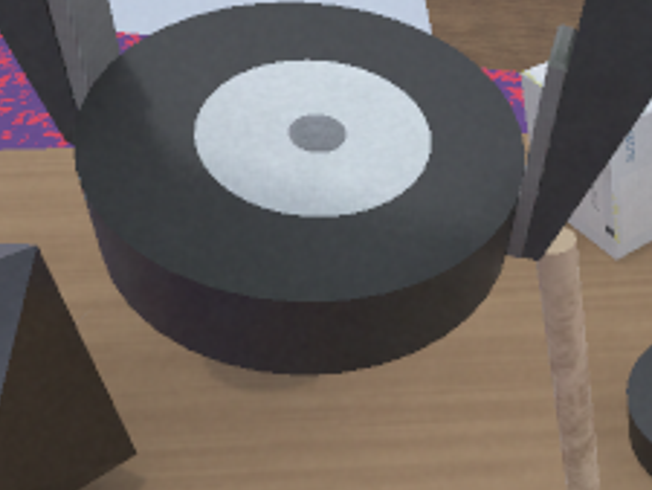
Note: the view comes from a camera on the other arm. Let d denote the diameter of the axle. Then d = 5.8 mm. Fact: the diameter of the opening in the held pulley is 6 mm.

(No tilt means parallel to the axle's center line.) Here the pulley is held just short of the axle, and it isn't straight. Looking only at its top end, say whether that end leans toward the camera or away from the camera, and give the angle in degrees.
Toward the camera, 14°

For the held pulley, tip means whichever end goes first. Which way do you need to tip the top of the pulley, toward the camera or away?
away

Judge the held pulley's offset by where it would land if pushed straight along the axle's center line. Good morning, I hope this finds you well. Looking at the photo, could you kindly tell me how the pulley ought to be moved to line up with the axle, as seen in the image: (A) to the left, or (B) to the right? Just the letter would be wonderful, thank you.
B

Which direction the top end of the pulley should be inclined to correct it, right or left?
It should be inclined to the left.

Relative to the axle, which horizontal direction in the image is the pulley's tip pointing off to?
Left

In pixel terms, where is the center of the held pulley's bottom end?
(319,217)

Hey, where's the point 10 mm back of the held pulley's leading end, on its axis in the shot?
(318,160)

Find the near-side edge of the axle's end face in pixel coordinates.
(559,253)

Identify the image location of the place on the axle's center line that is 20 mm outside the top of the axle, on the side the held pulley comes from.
(539,111)

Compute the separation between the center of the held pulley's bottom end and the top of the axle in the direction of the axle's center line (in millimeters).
9.5 mm

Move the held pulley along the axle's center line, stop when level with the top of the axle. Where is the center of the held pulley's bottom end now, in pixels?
(338,275)
